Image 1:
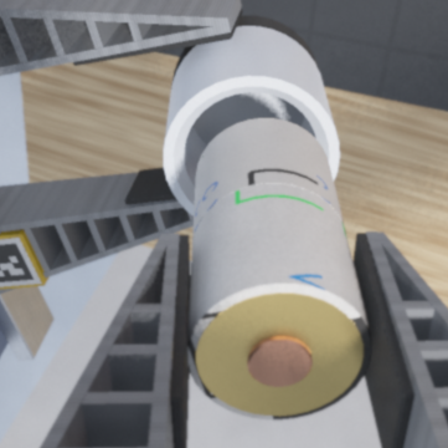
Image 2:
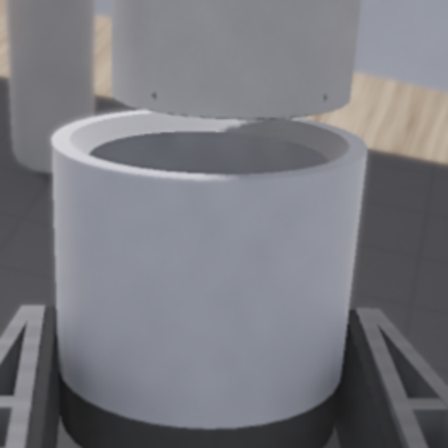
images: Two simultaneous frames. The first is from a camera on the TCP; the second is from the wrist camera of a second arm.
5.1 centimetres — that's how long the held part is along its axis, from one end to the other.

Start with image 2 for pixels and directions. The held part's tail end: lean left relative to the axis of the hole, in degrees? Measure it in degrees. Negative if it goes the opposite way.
0
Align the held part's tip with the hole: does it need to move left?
Yes
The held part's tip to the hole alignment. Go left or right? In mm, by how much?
Left, 2.1 mm
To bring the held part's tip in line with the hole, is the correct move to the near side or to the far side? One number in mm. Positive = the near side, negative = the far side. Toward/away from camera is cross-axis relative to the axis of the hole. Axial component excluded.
1.9
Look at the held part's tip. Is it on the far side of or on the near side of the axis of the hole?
Far side
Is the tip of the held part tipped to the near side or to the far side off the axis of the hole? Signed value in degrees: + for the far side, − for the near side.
0
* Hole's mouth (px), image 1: (251, 161)
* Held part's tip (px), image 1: (263, 180)
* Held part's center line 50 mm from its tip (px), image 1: (279, 358)
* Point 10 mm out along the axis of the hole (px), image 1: (253, 187)
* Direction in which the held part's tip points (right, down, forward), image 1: [-0.01, -0.62, 0.78]
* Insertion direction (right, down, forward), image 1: [-0.01, -0.62, 0.78]
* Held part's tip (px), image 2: (229, 97)
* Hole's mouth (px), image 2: (208, 139)
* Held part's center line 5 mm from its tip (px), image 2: (232, 49)
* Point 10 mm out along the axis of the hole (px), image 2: (212, 43)
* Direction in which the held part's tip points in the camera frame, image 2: [-0.01, 0.89, 0.45]
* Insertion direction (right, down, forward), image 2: [-0.01, 0.89, 0.45]
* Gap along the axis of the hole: 4.2 mm
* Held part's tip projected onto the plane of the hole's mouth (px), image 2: (227, 135)
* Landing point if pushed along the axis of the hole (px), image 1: (262, 169)
